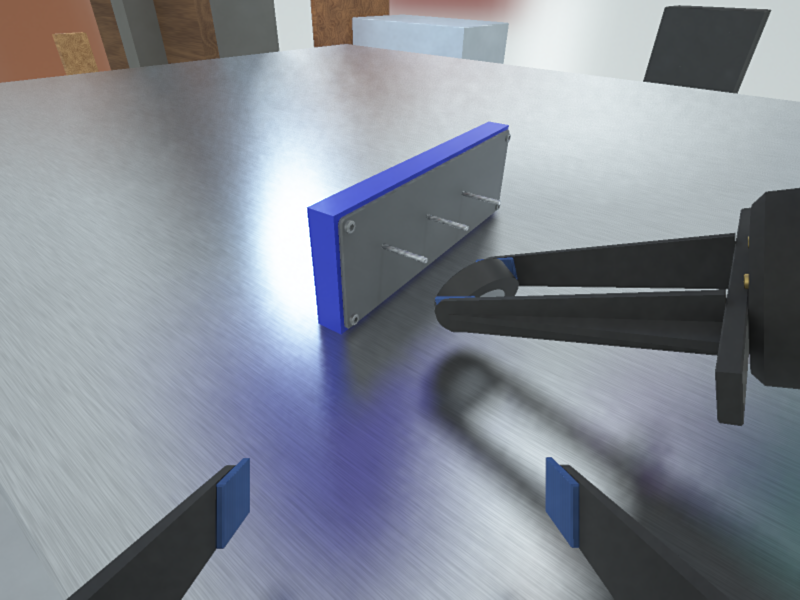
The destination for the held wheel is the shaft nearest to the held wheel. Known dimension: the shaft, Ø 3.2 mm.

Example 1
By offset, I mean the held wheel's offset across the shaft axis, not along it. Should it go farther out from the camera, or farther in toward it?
Farther in toward the camera, 4.3 mm.
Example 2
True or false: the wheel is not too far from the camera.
False
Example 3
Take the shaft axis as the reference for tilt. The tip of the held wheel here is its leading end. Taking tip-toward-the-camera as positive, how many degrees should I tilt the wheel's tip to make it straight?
10.5 degrees
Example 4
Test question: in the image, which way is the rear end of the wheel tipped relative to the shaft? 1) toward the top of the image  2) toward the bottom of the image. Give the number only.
2
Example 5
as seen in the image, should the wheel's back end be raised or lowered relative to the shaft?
it should be raised.
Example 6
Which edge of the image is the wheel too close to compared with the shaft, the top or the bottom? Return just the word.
bottom
